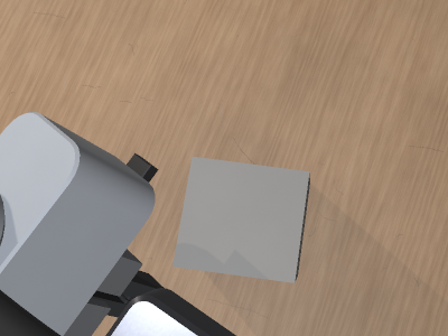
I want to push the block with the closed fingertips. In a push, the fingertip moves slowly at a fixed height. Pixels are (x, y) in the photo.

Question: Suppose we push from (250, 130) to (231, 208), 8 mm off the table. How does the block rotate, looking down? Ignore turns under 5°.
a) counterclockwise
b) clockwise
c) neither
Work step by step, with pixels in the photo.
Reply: In the photo, it goes mostly down.
The center of mass is at (248, 220). Projected to the push's height, it's at (252, 221).
The push's line passes left of the center of mass.
Pushing down, left of the center of mass, turns it counterclockwise.
Answer: a
